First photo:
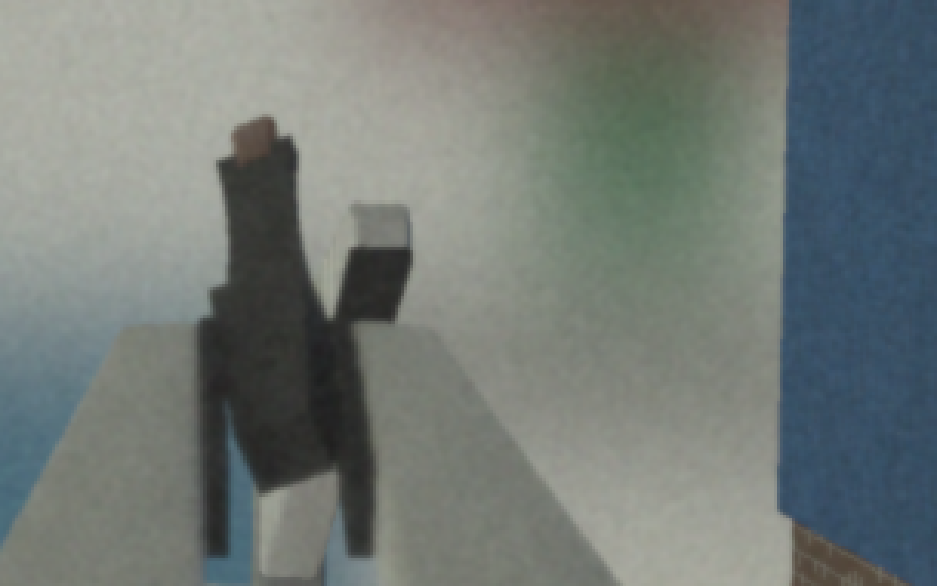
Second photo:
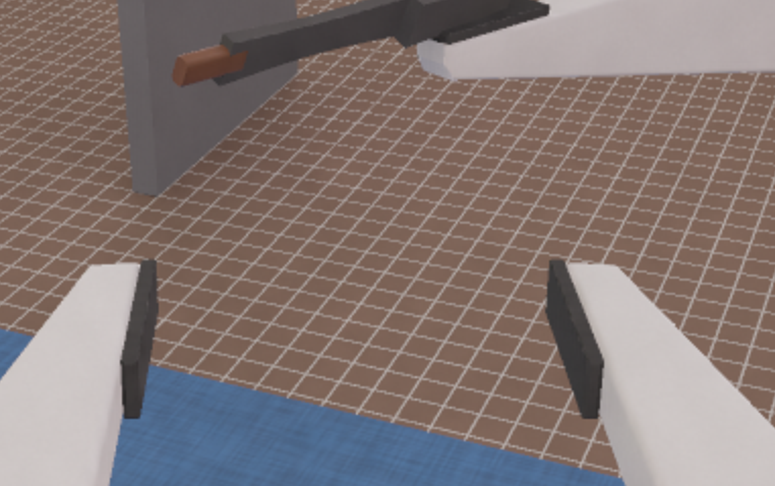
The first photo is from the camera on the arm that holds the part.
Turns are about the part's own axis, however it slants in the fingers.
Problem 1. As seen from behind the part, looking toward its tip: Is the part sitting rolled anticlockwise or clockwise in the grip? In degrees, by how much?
Anticlockwise, 22°
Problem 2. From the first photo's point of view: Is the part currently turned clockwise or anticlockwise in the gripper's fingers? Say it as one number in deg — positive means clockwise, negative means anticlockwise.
-22
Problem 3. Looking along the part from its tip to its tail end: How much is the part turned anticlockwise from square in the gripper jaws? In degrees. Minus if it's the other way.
-22
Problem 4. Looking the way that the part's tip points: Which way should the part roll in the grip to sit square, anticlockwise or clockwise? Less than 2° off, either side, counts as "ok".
Clockwise
